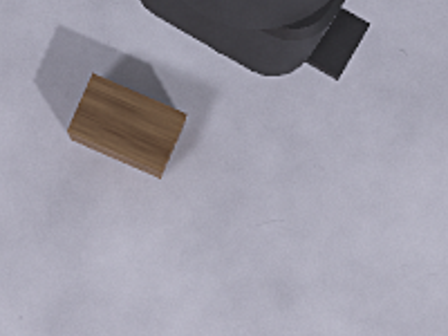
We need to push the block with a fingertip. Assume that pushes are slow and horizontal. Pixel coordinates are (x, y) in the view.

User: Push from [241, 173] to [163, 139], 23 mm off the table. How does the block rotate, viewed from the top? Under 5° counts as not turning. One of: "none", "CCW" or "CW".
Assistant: none
